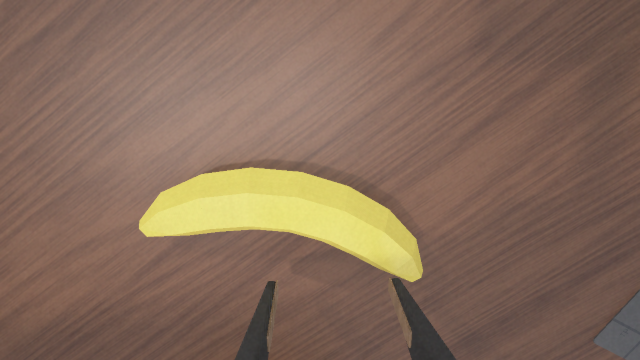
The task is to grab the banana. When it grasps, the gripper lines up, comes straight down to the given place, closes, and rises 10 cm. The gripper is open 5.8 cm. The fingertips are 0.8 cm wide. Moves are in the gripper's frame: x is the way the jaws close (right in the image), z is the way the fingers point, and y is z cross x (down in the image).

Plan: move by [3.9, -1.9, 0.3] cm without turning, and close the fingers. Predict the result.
A finger hits the banana on the way in.

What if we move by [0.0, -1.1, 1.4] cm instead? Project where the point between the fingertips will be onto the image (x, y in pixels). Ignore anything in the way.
[332, 253]

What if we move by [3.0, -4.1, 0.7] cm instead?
[391, 206]
